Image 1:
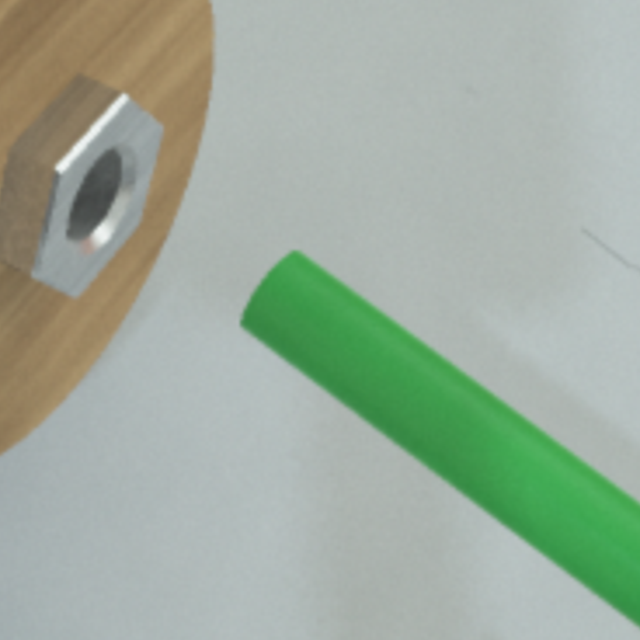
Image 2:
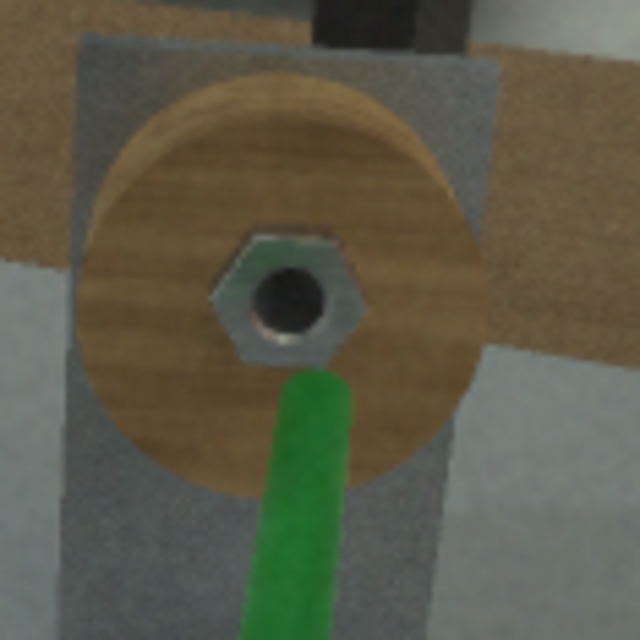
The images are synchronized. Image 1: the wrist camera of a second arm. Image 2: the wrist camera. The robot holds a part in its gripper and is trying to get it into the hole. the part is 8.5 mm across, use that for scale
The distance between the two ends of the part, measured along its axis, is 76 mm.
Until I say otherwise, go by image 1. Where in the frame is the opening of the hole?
[102, 200]

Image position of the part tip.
[271, 289]

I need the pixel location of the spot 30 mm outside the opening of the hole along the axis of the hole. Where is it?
[405, 343]

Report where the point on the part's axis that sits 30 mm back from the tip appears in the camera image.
[547, 495]

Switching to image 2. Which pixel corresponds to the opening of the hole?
[290, 304]

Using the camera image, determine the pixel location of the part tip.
[316, 400]

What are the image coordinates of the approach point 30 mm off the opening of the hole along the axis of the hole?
[305, 410]

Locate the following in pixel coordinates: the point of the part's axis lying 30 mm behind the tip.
[294, 565]

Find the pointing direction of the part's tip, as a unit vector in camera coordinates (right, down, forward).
[0.15, -0.47, 0.87]

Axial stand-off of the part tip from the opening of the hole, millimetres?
16 mm

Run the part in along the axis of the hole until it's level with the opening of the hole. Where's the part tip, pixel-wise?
[308, 347]

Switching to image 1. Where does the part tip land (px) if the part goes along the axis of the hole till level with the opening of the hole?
[124, 220]

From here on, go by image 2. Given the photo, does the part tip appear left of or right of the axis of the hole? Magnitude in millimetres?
right, 1 mm

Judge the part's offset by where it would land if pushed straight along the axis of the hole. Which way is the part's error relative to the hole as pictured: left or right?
Right

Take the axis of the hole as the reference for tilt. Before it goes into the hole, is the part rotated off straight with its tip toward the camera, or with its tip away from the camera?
It's rotated with its tip toward the camera.

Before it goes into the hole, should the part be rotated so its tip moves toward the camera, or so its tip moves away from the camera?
It should be rotated so its tip moves away from the camera.

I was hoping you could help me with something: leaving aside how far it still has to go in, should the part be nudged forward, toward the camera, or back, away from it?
forward

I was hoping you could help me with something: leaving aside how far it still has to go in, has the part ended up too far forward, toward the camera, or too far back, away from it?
back

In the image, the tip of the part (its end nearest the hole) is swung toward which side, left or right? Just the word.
right

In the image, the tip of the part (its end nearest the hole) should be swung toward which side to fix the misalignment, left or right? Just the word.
left

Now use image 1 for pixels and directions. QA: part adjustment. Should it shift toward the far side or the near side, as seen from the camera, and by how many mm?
Near side, 6 mm

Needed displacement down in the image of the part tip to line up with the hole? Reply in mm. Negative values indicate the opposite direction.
-1

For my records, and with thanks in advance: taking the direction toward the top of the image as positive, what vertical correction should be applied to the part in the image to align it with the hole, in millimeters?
+1 mm
